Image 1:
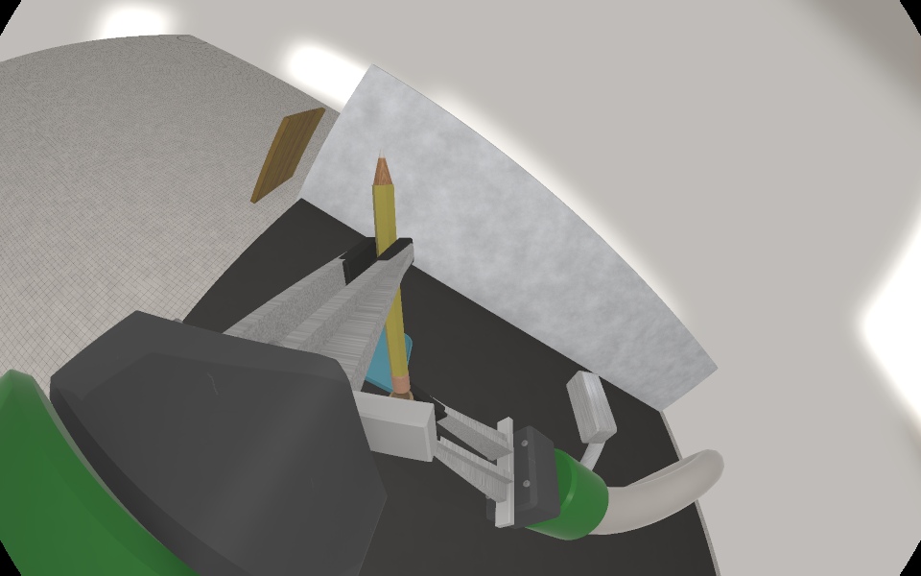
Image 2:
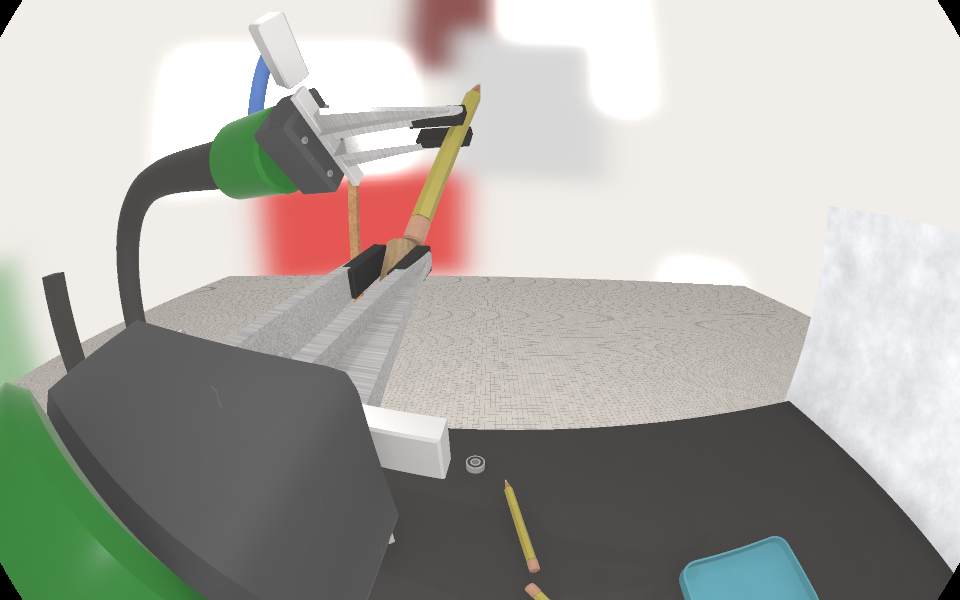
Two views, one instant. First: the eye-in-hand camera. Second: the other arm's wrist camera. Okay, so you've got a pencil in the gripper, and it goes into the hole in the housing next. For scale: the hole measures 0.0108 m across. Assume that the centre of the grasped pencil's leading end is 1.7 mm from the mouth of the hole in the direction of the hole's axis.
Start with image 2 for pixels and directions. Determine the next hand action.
Swing the pencil's rear end 9 deg to the left and 4 deg away from the viewer, pivoting on its leading end. Shift the pencil 4.2 mm to the left and 1.6 mm away from the viewer. Then push it straight in.
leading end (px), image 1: (401, 389)
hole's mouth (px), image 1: (400, 397)
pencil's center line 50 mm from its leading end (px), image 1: (392, 311)
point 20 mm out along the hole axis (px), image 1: (394, 373)
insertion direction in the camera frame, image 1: [0.03, 0.85, 0.53]
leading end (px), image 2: (412, 242)
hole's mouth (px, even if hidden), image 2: (402, 245)
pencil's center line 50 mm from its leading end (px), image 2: (444, 162)
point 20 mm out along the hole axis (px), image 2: (410, 210)
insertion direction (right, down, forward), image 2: [-0.08, 0.93, -0.36]
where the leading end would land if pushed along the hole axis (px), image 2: (411, 245)
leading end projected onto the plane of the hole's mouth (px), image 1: (402, 391)
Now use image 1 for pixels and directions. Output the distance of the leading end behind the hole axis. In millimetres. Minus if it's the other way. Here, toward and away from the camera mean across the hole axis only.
+4.2
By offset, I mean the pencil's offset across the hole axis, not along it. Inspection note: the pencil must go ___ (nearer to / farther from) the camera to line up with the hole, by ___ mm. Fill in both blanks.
Nearer to, 4.2 mm
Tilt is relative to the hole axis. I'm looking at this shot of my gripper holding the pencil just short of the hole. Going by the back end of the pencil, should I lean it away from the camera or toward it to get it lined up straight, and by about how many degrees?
Toward the camera, 9°
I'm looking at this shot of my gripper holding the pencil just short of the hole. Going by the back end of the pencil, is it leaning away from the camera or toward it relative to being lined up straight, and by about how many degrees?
Away from the camera, 9°
